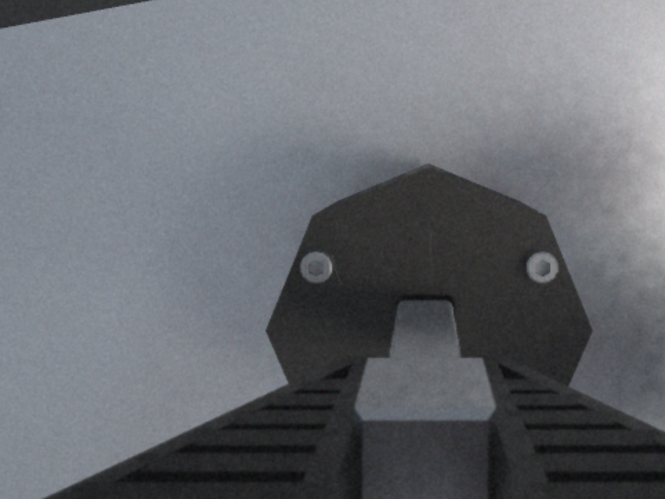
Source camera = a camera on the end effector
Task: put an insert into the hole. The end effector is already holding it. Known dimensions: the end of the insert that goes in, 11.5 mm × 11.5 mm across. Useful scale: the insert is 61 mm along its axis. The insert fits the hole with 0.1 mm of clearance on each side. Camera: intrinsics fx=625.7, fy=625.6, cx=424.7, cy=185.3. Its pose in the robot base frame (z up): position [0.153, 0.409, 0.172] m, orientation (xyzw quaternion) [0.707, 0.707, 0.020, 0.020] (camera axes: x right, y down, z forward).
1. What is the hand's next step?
It's lined up and straight, so slide it straight in.

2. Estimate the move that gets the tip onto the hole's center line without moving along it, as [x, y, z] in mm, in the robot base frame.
[0.1, 0.1, 0.0]

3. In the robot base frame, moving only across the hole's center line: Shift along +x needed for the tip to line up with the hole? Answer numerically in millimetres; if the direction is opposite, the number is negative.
+0.1

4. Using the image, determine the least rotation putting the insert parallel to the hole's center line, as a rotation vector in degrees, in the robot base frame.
[0, 0, 0]

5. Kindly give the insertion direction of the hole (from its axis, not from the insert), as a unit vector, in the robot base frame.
[0.00, 0.00, -1.00]
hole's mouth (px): (425, 322)
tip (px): (425, 327)
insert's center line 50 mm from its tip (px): (425, 437)
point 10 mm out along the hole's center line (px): (425, 336)
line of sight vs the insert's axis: 16°
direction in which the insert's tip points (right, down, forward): [0.00, -0.06, 1.00]
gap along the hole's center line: 4.0 mm
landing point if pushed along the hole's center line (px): (425, 322)
